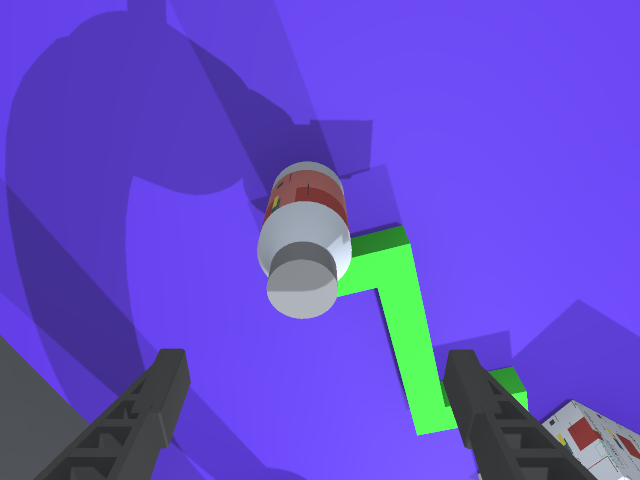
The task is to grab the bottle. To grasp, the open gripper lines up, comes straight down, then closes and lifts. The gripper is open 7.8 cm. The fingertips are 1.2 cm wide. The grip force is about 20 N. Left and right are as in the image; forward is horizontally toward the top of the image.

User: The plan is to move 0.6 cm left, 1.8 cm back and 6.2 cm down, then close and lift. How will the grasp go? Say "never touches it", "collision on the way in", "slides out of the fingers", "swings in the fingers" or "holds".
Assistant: slides out of the fingers
